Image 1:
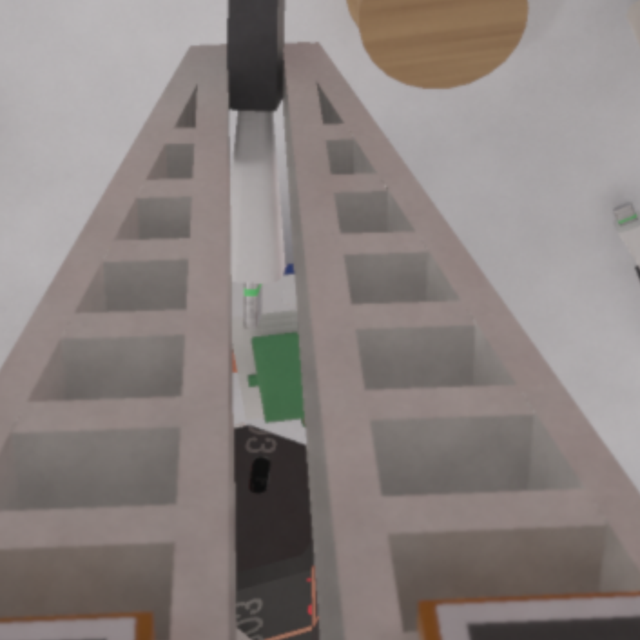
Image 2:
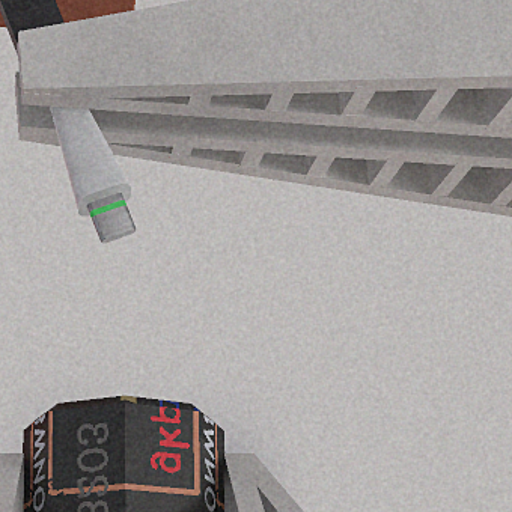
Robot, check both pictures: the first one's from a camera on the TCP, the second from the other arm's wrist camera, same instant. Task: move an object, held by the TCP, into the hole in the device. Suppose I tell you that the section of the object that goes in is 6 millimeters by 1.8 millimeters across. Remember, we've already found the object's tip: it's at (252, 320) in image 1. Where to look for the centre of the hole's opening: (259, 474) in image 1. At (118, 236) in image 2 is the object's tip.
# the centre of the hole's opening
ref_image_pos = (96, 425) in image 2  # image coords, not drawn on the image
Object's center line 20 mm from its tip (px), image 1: (254, 165)
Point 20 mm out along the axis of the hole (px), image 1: (255, 366)
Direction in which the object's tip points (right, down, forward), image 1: [-0.02, 0.97, 0.24]
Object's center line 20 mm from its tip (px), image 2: (75, 127)
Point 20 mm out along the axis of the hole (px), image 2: (97, 300)
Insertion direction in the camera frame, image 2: [0.01, 0.98, -0.20]
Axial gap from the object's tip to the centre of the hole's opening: 31 mm
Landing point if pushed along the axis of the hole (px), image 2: (119, 425)
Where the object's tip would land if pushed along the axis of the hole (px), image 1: (259, 492)
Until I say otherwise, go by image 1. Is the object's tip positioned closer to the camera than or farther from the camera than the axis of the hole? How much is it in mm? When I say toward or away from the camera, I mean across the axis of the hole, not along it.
3 mm closer
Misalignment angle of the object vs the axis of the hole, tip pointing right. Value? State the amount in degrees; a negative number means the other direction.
-3
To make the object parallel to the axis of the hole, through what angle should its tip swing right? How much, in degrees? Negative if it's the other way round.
+3
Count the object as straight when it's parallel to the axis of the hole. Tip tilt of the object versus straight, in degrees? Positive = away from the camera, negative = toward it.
-20°
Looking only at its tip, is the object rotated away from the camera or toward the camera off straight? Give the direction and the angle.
Toward the camera, 20°
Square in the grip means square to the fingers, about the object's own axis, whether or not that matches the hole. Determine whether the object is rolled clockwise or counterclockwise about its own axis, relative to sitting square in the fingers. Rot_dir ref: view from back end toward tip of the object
Clockwise
